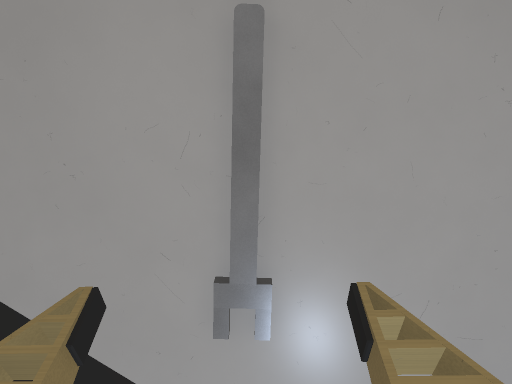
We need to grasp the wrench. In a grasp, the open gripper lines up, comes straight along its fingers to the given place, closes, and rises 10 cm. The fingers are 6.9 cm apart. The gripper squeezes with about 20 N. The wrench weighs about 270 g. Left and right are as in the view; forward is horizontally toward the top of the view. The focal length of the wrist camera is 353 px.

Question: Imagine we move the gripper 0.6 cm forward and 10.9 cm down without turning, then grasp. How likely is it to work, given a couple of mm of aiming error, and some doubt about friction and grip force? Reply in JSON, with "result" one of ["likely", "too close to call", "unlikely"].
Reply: {"result": "too close to call"}

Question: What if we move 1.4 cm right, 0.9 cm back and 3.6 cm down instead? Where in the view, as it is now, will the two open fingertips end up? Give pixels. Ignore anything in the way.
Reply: (180, 273) and (359, 270)

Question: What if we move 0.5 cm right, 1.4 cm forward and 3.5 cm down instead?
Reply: (153, 218) and (339, 214)

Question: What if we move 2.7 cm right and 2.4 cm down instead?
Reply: (209, 264) and (409, 261)

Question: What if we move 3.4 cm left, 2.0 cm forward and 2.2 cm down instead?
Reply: (24, 208) and (231, 205)

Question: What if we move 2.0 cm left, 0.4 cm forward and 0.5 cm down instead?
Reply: (42, 276) and (276, 273)

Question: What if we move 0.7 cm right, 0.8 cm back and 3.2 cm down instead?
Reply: (158, 275) and (343, 272)

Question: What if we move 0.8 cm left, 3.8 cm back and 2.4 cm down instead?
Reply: (117, 361) and (304, 359)

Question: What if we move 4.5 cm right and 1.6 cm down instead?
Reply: (262, 273) and (474, 269)
